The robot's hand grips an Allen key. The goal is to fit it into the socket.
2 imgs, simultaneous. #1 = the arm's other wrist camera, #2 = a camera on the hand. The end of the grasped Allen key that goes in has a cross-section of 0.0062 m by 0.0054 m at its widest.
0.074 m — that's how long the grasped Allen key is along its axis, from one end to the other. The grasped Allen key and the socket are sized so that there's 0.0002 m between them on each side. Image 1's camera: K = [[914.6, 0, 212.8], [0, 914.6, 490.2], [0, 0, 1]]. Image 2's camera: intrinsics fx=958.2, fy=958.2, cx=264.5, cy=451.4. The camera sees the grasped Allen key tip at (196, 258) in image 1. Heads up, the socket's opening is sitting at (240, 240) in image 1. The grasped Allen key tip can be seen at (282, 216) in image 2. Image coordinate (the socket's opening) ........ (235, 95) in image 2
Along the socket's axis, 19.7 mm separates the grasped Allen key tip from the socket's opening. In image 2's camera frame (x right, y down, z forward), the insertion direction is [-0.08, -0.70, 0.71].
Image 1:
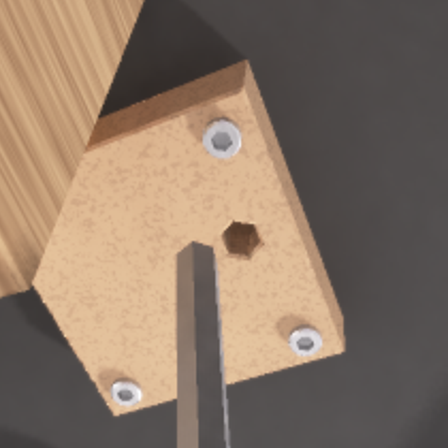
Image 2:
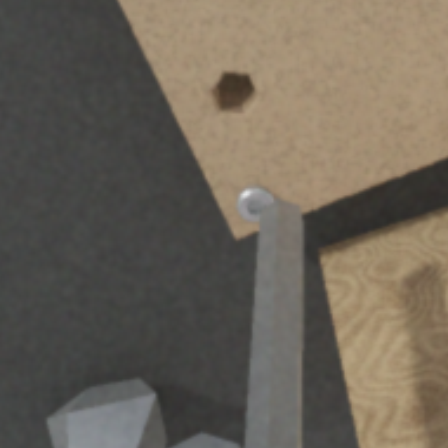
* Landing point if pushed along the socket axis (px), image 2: (270, 147)
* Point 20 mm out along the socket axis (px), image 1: (232, 310)

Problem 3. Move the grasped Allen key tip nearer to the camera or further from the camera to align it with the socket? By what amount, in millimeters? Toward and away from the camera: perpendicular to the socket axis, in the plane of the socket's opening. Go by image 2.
Nearer, 9 mm

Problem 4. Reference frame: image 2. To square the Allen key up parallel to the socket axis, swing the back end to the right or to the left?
Right

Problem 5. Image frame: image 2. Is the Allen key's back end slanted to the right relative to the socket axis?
No
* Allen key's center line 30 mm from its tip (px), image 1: (201, 392)
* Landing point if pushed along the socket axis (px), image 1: (208, 192)
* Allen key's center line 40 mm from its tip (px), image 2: (274, 418)

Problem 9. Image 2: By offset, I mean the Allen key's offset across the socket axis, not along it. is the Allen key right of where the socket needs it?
yes
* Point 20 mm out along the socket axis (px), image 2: (243, 163)
